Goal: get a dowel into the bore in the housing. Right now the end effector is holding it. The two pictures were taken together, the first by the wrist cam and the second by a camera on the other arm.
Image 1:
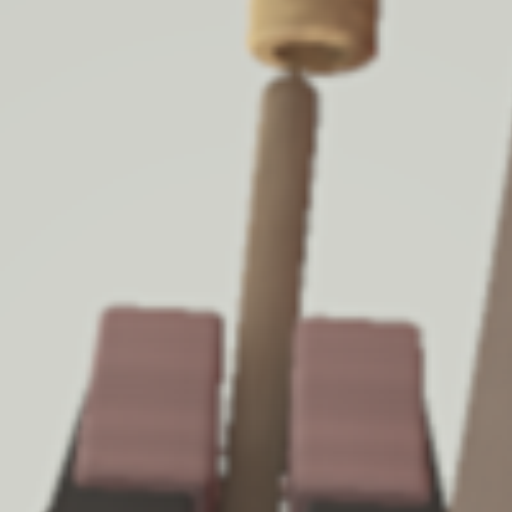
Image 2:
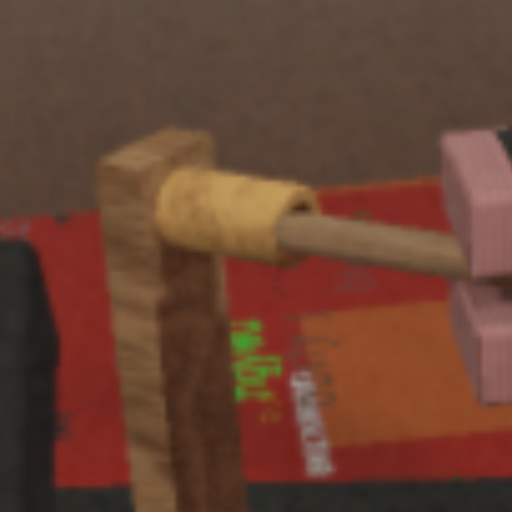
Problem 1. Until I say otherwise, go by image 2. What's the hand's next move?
Swing the dowel's tail end 2° farther from the camera, pivoting on its tip. Shift the dowel 0.6 mm up in the image and 4.1 mm farther from the camera. Then guide it straight in.
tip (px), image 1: [292, 75]
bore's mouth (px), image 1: [312, 55]
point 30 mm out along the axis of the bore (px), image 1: [287, 470]
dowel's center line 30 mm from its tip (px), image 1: [253, 479]
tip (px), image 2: [278, 230]
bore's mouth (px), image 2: [299, 228]
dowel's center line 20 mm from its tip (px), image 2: [432, 253]
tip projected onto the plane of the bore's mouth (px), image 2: [277, 229]
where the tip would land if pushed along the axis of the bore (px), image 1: [293, 73]
